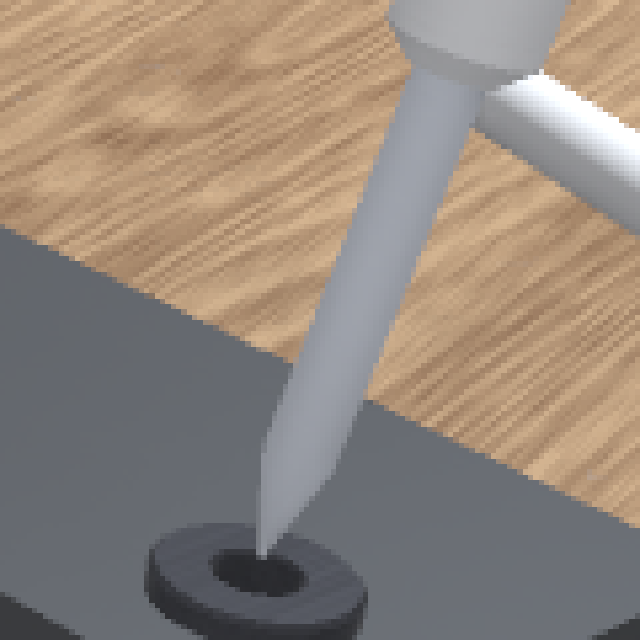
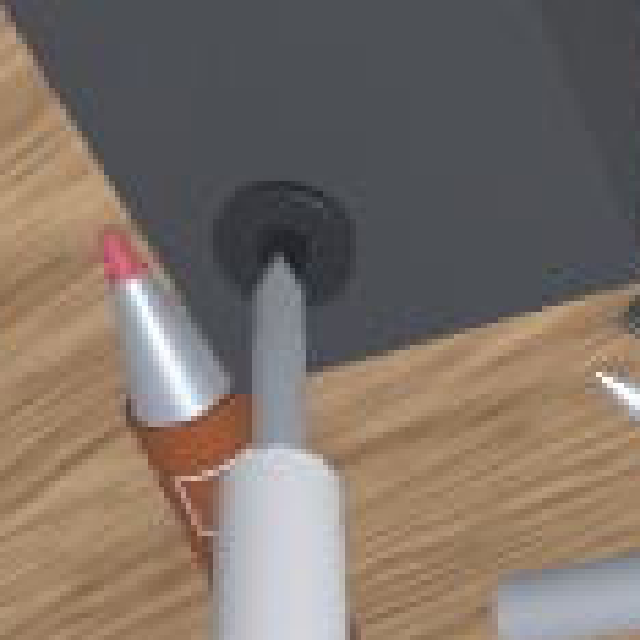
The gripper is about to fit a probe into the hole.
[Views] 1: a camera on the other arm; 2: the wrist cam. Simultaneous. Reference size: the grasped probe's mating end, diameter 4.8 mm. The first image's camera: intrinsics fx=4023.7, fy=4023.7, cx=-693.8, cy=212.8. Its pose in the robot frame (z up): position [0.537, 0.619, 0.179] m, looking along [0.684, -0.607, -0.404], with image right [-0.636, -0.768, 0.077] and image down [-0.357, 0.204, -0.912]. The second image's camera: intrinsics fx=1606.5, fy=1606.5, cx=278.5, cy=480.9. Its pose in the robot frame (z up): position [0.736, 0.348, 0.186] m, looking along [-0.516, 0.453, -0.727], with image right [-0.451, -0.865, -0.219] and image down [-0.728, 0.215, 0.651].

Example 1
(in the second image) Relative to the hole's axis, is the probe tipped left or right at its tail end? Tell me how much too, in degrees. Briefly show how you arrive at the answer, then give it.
Leading end at (279, 258)
50 mm back along its center line: (279, 612)
If it were straight, that would be at (134, 620)
The difference has a component of 129.6 px right
At about 13.31 px/mm, that's 129.6 / 13.31 = 9.7 mm
Its tail end leans asin(9.7 / 50) = 11° that way, so its leading end points left
=> right, 11 degrees
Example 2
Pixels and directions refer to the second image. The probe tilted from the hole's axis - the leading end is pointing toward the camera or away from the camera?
away
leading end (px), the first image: (259, 554)
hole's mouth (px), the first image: (258, 572)
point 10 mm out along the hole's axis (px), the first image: (284, 436)
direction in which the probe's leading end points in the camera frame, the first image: [-0.28, 0.91, 0.31]
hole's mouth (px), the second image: (281, 253)
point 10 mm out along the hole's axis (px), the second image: (258, 311)
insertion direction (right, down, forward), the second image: [0.22, -0.65, 0.73]
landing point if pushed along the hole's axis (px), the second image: (281, 251)
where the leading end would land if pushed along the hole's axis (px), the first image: (256, 570)
